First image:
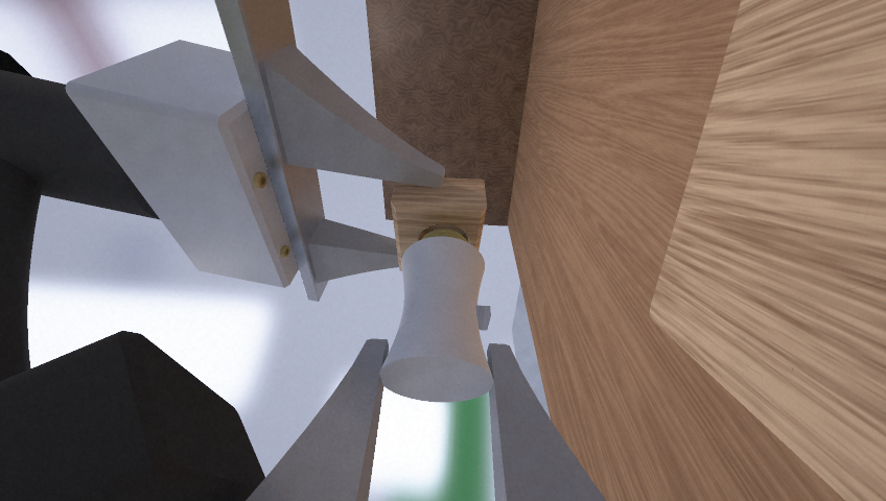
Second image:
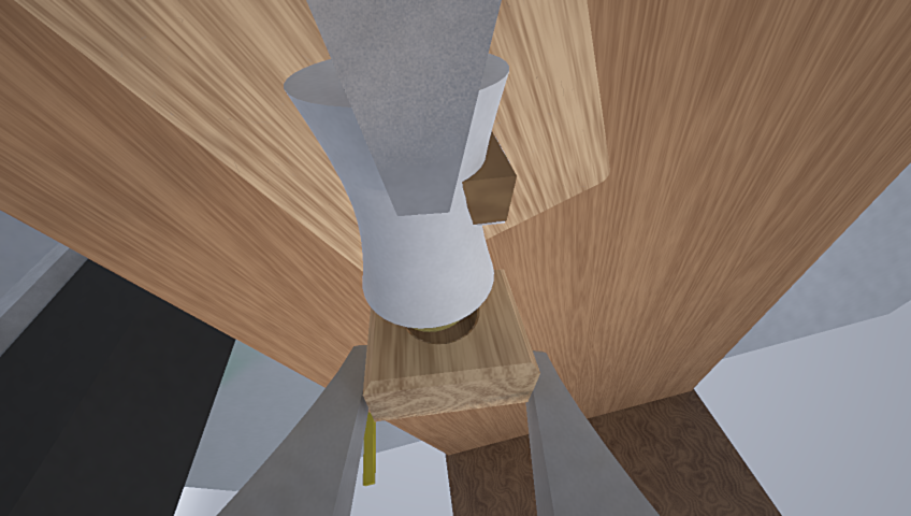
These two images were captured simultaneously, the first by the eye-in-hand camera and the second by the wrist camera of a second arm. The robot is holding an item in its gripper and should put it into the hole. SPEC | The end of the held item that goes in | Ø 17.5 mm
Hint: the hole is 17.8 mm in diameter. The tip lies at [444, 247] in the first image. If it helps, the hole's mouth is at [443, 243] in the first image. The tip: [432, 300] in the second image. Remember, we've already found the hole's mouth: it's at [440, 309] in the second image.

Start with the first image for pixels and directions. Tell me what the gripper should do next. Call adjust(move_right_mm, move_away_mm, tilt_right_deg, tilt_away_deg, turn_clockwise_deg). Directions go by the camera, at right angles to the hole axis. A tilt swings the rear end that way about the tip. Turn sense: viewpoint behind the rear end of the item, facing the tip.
adjust(-0.1, 1.7, 1, 3, 0)
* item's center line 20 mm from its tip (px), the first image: [441, 293]
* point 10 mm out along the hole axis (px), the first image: [443, 264]
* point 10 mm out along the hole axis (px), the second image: [439, 280]
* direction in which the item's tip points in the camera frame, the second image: [0.04, 0.71, 0.70]
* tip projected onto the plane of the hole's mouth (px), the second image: [433, 309]
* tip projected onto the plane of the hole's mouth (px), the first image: [444, 240]
